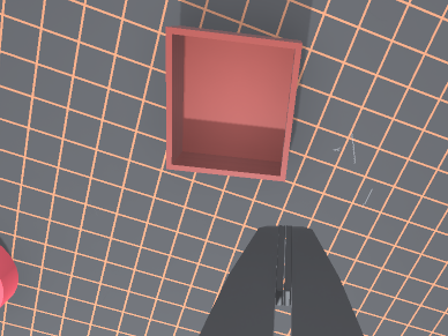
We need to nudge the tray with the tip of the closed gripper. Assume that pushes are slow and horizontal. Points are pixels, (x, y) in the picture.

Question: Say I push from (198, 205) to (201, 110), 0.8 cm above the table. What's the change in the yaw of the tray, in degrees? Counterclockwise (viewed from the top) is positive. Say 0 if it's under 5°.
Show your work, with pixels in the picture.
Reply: In the picture, it goes mostly up.
The center of mass is at (234, 103).
The push's line passes left of the center of mass.
Pushing up, left of the center of mass, turns it clockwise.
Answer: -15
